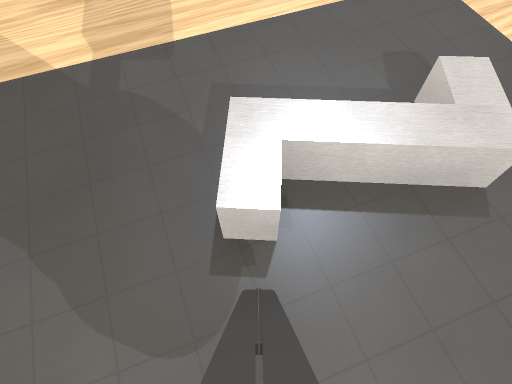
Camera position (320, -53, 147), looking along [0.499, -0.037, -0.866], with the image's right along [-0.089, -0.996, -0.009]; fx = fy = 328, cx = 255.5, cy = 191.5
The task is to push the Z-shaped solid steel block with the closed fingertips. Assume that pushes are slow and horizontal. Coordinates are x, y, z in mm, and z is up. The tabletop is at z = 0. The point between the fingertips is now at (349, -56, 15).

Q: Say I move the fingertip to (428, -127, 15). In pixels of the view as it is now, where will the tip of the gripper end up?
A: (379, 126)

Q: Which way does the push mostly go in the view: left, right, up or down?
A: up

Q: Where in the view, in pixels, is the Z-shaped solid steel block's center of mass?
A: (362, 143)

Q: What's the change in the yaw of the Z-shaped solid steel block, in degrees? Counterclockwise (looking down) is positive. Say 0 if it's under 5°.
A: 0

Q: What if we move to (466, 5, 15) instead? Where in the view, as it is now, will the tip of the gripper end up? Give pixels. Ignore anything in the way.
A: (132, 92)

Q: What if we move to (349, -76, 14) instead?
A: (308, 289)
